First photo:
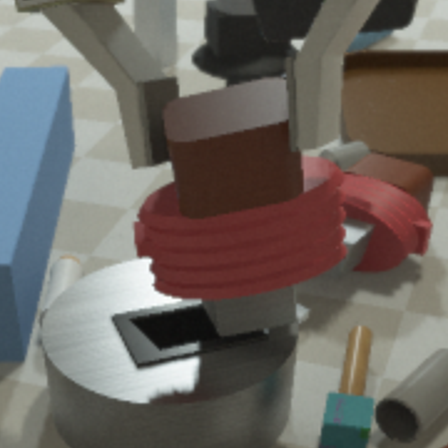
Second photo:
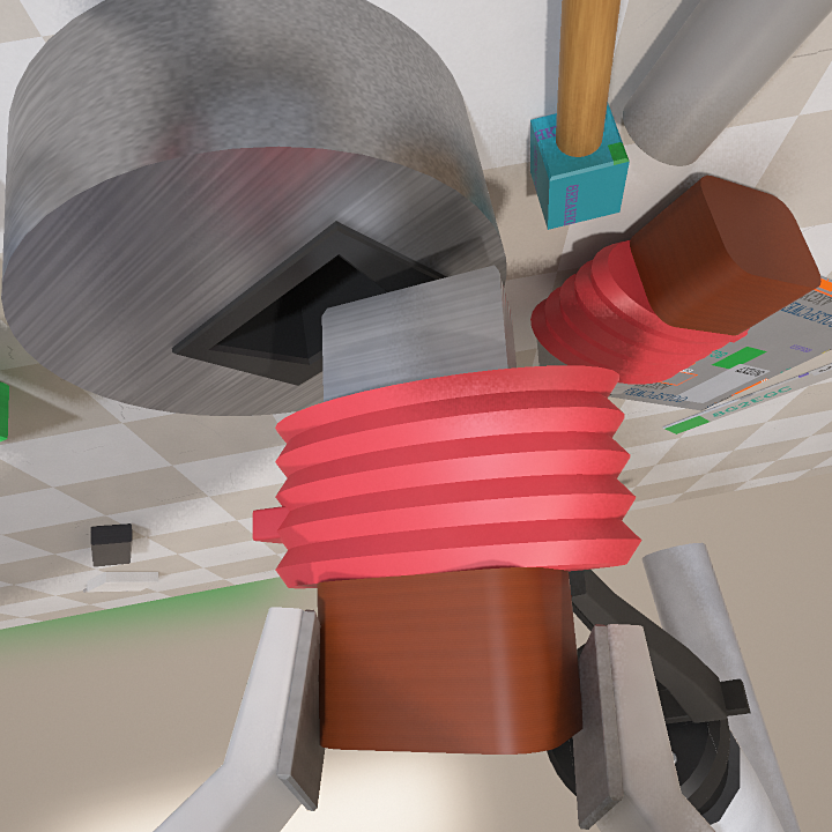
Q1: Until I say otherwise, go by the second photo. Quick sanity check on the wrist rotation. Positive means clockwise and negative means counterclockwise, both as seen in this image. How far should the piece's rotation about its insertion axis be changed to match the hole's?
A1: -15°

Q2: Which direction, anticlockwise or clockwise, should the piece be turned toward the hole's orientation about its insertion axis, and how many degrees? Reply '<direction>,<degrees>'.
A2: anticlockwise,15

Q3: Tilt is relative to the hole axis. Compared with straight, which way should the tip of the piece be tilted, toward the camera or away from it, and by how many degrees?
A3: Away from the camera, 6°

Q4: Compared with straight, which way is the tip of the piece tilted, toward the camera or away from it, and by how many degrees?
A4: Toward the camera, 6°

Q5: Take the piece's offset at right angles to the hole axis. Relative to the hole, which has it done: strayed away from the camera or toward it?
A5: toward

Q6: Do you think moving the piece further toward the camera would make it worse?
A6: Yes

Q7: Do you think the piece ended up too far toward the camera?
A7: Yes

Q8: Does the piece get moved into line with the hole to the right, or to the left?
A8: left

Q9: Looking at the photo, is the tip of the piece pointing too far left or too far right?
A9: It's pointing too far right.
